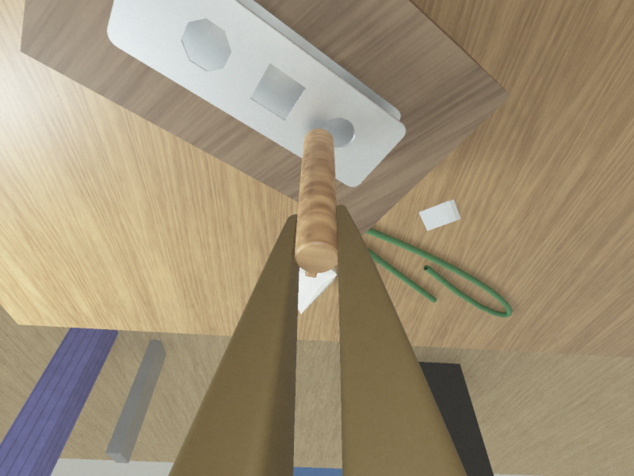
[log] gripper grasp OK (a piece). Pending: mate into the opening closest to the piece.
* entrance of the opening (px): (338, 133)
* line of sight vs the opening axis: 27°
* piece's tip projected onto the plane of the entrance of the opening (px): (318, 135)
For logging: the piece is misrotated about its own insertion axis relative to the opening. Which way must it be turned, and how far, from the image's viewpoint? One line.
clockwise 21 degrees
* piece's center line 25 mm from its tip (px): (318, 170)
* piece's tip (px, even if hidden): (318, 142)
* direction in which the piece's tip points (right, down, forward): [0.01, -0.68, 0.73]
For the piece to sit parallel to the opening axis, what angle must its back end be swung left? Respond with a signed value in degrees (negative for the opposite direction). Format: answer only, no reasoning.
0
